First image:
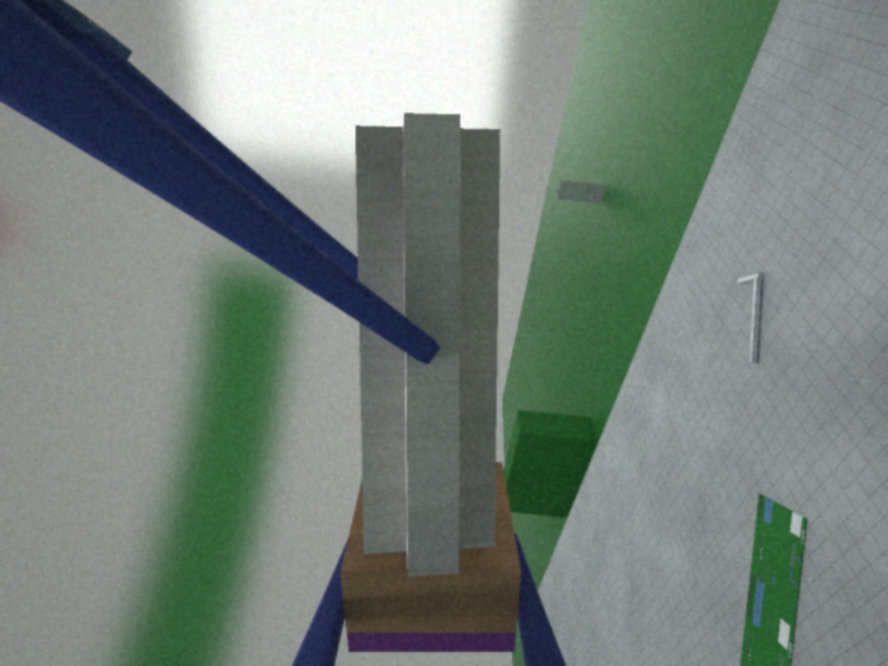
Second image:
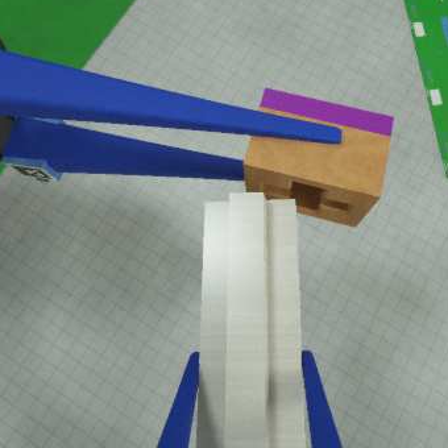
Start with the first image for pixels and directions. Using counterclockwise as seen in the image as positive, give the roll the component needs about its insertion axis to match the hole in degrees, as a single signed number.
-5.6
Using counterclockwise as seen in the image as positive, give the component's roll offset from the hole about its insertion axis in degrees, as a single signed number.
5.6
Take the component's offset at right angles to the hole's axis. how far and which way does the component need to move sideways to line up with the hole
1 mm right
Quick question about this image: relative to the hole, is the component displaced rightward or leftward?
It's displaced leftward.
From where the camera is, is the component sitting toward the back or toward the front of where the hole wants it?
front
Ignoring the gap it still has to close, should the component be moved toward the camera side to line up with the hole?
No
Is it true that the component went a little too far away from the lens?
No
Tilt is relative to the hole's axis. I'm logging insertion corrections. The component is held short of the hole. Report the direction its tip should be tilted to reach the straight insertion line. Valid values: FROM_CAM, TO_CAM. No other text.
FROM_CAM
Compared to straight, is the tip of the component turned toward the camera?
Yes
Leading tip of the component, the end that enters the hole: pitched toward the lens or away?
Toward the lens
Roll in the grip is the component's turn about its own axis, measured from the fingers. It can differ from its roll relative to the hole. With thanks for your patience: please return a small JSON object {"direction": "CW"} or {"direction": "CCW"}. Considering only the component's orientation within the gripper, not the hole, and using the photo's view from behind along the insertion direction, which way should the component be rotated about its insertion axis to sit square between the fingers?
{"direction": "CW"}
